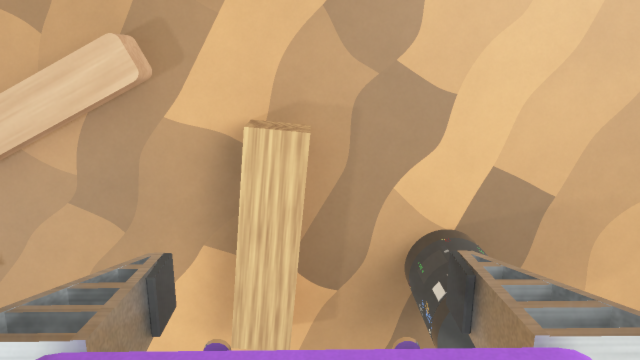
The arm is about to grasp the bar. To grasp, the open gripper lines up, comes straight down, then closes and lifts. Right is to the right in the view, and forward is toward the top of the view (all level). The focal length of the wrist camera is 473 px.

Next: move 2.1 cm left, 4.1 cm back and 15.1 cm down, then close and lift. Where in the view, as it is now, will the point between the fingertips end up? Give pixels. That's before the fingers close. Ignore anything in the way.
(277, 229)

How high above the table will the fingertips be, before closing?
0.6 cm

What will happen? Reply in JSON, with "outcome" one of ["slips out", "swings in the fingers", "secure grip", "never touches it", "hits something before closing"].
{"outcome": "secure grip"}

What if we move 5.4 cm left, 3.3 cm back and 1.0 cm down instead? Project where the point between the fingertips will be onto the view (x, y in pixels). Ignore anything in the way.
(150, 356)

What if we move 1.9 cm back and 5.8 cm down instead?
(311, 257)

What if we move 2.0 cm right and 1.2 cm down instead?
(373, 261)

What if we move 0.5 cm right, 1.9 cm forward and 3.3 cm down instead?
(324, 187)

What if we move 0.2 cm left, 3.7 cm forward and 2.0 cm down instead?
(306, 143)

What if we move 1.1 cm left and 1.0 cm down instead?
(277, 265)
